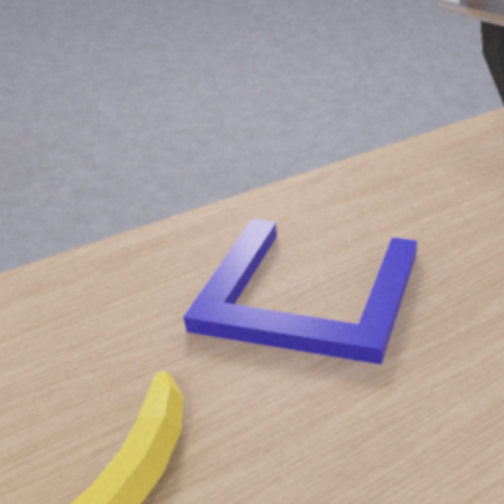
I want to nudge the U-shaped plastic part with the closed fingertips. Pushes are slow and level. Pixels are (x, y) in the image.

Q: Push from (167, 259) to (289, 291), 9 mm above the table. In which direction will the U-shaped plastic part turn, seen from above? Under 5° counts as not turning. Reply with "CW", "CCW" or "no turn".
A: no turn
